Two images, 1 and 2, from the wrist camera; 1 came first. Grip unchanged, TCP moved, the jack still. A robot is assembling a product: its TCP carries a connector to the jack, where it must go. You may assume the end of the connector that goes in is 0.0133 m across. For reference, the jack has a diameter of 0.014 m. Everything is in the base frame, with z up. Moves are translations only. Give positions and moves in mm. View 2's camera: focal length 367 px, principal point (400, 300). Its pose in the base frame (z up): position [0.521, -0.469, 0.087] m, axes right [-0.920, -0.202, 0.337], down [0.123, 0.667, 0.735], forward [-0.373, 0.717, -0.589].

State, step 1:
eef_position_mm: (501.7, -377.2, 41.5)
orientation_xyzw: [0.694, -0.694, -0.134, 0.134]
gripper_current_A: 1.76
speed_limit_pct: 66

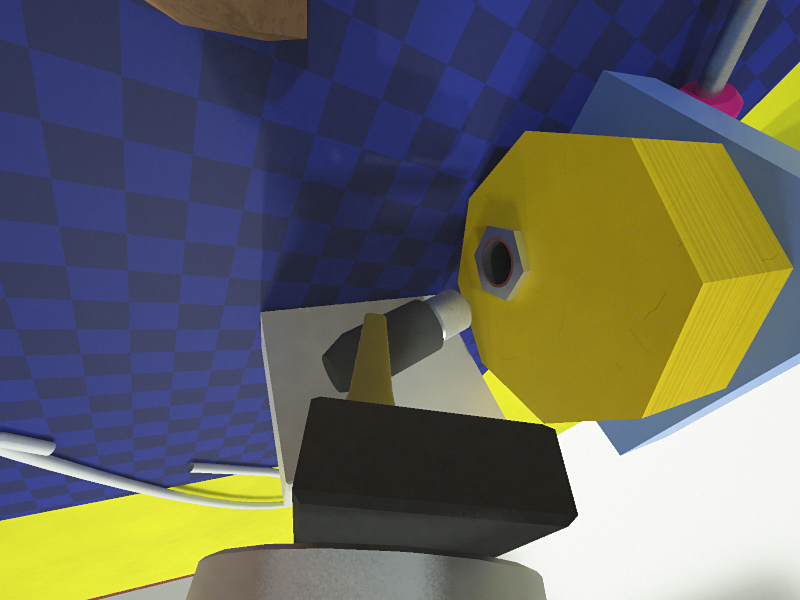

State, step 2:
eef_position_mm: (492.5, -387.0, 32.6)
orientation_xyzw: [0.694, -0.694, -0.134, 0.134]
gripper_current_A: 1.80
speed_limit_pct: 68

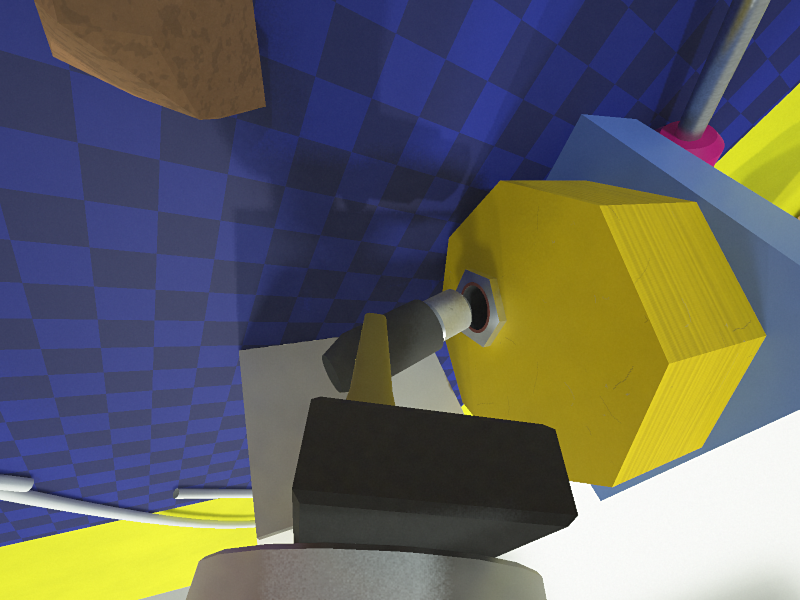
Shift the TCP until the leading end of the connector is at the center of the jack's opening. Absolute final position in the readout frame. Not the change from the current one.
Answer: (488.3, -386.9, 33.7)
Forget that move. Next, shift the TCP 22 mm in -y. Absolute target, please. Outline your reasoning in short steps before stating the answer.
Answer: Now at (492.5, -387.0, 32.6)
Move by (0.0, -22.0, 0.0)
x: 492.5 + 0.0 = 492.5
y: -387.0 - 22.0 = -409.0
z: 32.6 + 0.0 = 32.6
Answer: (492.5, -409.0, 32.6)
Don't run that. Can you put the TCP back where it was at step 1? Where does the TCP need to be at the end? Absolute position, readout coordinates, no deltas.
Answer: (501.7, -377.2, 41.5)
